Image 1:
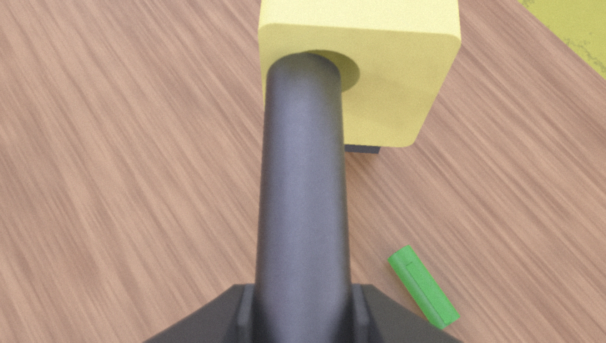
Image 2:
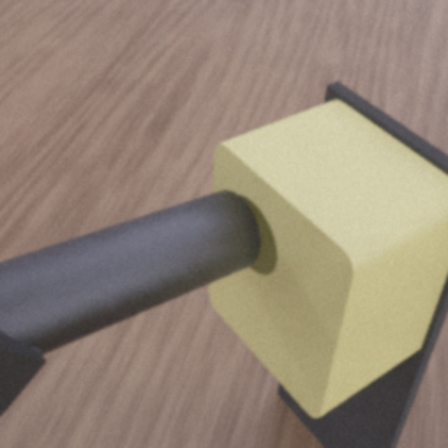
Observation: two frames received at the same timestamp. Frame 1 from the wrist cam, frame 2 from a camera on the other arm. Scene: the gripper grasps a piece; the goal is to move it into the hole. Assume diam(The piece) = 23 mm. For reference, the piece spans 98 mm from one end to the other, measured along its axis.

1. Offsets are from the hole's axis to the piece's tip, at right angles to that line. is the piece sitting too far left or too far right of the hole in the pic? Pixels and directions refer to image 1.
too far left
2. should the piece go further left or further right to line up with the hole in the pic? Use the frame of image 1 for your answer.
further right
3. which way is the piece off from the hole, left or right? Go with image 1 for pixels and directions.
left
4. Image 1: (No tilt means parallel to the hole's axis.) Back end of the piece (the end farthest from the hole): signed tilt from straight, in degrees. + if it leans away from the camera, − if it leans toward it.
-8.8°
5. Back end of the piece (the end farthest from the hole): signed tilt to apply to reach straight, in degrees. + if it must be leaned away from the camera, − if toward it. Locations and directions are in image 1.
8.8°
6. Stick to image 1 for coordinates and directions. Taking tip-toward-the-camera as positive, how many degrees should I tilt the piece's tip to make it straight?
8.8 degrees
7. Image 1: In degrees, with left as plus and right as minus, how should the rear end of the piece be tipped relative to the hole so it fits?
+3.0°
